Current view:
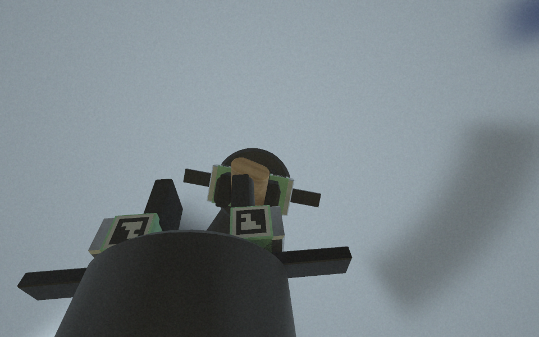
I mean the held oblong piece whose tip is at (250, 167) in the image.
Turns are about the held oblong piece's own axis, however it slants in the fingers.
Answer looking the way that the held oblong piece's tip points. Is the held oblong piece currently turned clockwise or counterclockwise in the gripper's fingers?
counterclockwise
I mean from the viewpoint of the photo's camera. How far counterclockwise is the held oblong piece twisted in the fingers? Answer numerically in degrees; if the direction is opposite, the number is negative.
-16
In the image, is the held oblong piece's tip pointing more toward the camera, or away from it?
toward
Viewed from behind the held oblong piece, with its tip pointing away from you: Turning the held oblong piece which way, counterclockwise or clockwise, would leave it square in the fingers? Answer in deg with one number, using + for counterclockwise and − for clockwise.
-16
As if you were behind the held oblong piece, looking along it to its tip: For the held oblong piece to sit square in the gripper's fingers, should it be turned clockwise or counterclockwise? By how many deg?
clockwise, 16°
